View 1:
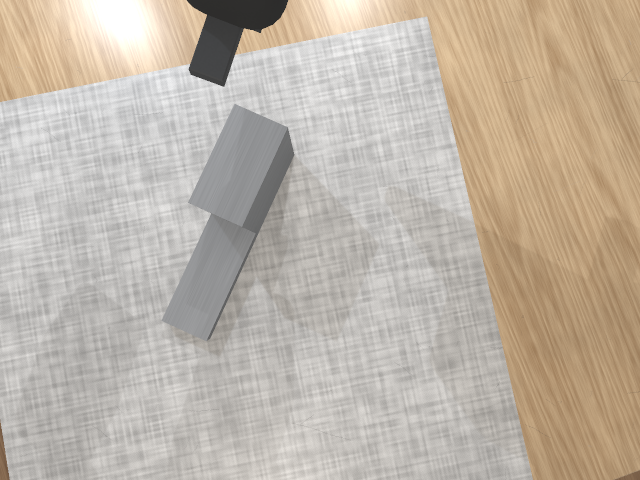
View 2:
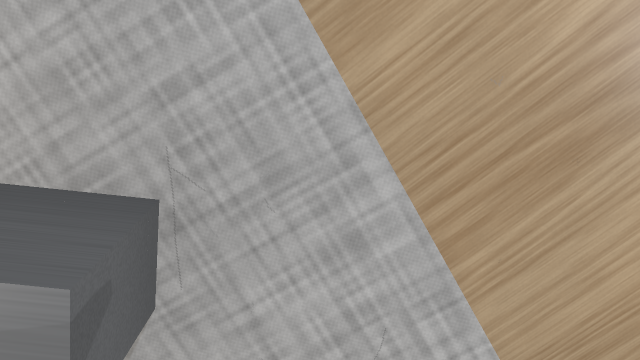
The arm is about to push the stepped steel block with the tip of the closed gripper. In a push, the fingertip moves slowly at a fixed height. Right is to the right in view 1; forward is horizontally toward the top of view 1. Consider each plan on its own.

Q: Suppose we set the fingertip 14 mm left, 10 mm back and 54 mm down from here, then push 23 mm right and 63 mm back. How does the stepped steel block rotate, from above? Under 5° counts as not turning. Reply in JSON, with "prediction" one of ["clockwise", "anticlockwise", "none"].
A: {"prediction": "clockwise"}

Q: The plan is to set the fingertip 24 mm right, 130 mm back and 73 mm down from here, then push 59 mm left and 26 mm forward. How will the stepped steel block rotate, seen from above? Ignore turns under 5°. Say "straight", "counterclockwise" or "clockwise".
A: clockwise

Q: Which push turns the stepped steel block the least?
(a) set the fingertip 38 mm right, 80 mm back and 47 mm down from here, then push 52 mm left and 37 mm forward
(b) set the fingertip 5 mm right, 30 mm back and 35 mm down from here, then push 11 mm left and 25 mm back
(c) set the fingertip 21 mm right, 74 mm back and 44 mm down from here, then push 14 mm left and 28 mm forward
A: (b)

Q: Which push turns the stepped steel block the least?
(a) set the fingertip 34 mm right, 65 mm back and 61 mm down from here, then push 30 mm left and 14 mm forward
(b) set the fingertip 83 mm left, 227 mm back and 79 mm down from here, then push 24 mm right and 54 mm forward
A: (b)
